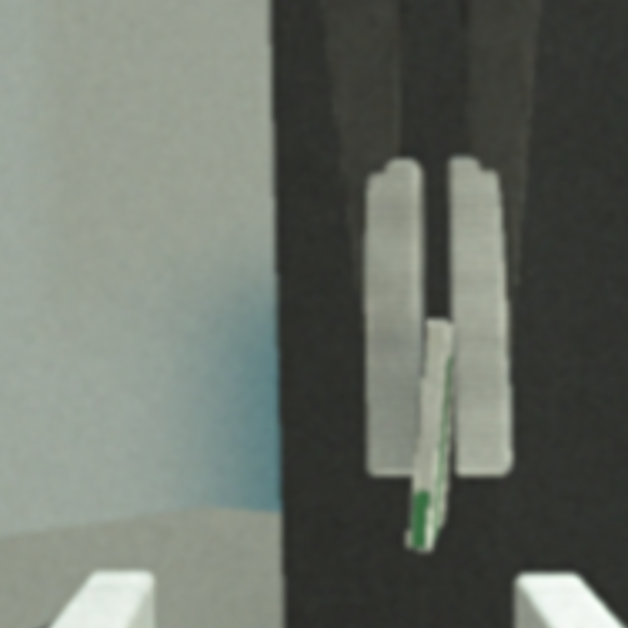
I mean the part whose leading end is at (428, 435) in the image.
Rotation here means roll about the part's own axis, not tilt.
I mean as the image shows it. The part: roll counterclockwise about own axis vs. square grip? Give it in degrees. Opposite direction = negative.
-6.2
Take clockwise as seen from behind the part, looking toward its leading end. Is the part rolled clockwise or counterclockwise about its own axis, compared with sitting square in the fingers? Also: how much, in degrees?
Counterclockwise, 6.2°
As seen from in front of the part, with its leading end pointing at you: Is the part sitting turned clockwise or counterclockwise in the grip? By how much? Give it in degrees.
Clockwise, 6.2°
